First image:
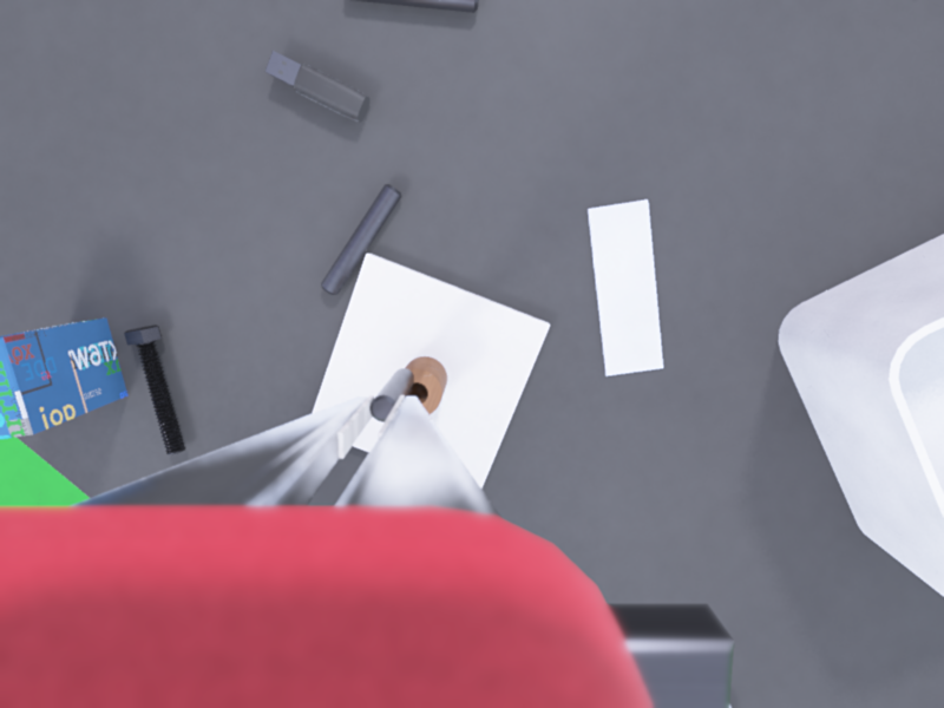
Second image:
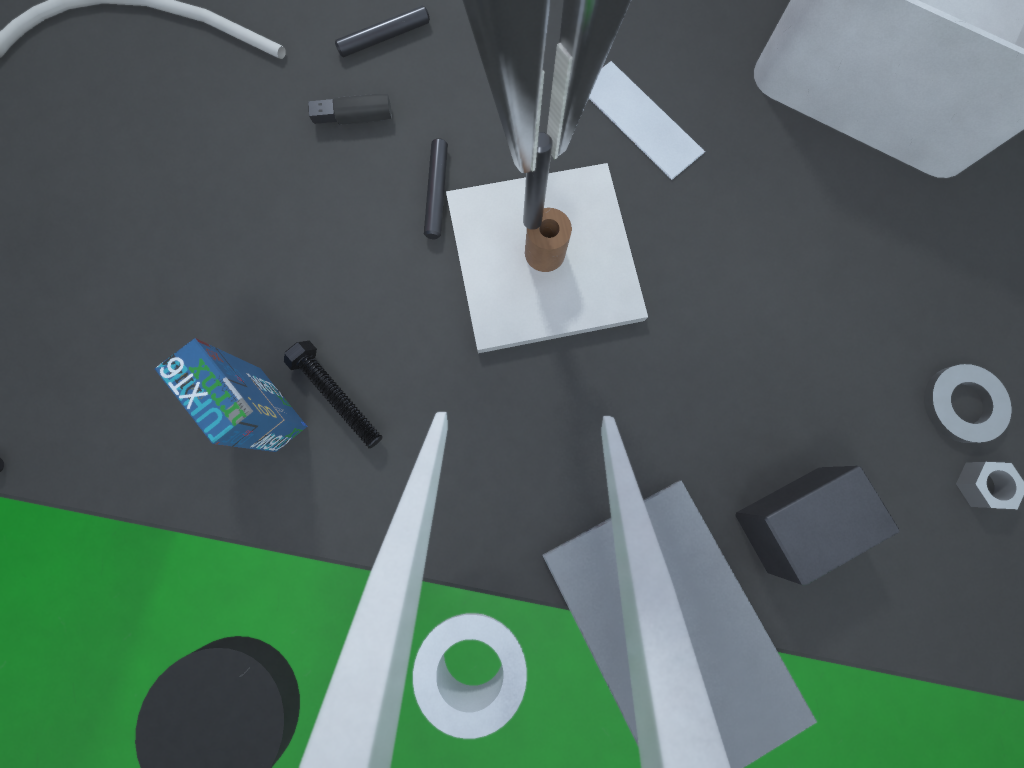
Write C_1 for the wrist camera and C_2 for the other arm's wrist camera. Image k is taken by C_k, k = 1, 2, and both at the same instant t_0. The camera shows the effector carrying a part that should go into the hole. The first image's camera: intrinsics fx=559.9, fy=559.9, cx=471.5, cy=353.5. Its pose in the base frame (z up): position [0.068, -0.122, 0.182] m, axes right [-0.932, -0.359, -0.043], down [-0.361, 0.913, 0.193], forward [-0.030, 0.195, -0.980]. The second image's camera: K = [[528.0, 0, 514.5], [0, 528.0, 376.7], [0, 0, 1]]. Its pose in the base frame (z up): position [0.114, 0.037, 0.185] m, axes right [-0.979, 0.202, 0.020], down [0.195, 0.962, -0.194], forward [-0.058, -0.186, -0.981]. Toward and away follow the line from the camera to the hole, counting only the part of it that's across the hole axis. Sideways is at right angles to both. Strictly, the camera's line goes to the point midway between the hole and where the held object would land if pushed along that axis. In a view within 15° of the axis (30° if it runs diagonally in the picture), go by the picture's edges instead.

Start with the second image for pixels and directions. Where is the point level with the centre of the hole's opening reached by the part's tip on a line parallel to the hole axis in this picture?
(532, 222)

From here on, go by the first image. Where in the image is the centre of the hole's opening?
(417, 393)

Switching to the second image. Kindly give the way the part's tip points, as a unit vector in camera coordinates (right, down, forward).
[-0.02, 0.26, 0.96]

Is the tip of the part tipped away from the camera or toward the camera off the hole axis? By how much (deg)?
toward, 4 degrees

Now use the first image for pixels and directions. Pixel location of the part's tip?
(403, 378)

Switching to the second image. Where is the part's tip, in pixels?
(532, 222)

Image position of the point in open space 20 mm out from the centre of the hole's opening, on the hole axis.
(553, 203)

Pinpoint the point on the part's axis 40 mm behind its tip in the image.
(538, 159)

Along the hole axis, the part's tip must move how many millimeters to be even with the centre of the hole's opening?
0.4 mm

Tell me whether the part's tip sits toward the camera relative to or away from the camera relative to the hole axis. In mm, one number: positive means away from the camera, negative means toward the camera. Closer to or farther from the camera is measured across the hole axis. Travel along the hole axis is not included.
+1.4

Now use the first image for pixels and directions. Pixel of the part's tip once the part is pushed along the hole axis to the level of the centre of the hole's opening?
(404, 378)

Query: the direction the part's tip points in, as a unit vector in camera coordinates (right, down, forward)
[0.00, -0.14, 0.99]

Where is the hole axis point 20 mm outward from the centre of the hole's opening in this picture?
(408, 409)

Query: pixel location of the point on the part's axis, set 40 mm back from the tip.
(387, 402)

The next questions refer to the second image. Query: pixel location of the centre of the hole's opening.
(549, 228)
